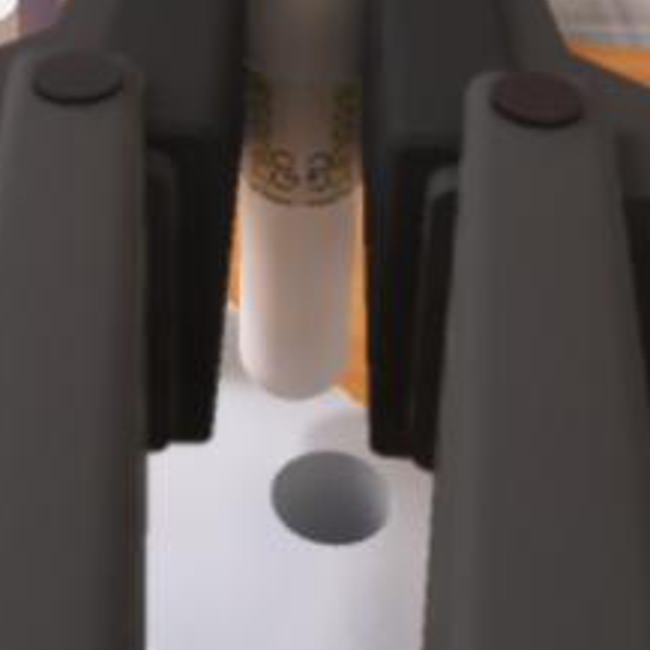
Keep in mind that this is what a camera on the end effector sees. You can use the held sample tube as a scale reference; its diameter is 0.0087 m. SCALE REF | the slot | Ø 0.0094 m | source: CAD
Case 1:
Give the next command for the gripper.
Move the held sample tube 3.4 mm right and 6.1 mm to the near side. Then guide it straight in.

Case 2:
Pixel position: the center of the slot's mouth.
[331, 496]

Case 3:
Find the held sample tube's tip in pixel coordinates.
[292, 385]

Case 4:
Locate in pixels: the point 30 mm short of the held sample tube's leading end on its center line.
[305, 56]

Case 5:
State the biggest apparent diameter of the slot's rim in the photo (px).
123 px

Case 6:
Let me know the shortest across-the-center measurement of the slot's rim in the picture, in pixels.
94 px

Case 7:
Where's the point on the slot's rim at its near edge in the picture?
[329, 545]

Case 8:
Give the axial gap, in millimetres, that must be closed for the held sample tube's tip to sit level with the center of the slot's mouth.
5.2 mm

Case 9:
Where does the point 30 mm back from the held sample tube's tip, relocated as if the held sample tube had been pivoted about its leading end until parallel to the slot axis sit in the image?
[306, 57]

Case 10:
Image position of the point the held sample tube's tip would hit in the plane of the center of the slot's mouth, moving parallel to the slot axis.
[290, 434]

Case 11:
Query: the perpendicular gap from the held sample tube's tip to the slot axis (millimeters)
7.0 mm
